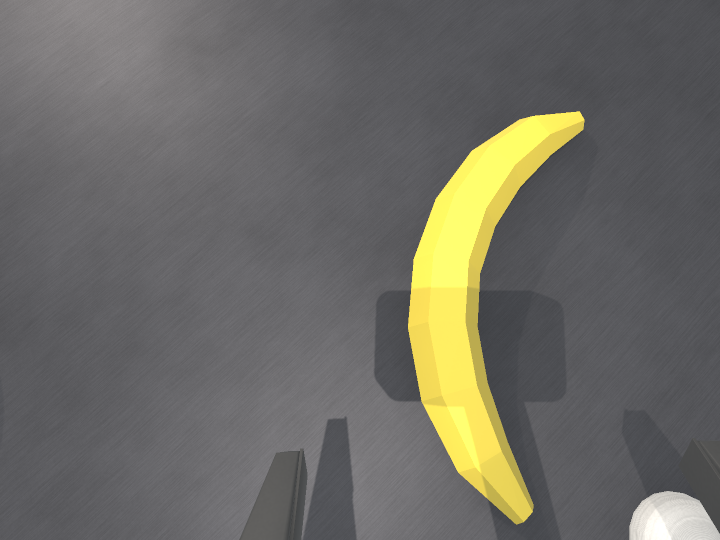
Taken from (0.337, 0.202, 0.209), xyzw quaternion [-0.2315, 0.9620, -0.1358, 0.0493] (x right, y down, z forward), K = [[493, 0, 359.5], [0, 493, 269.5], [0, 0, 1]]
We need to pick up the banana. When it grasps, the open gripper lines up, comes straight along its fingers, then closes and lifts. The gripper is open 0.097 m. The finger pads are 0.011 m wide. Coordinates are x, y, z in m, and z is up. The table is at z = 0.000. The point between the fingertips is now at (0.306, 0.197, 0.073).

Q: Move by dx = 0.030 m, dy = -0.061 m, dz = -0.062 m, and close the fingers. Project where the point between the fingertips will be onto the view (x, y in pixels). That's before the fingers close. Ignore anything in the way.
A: (451, 271)

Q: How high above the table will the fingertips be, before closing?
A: 0.011 m

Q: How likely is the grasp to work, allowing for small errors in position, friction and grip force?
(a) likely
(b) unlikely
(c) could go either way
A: a
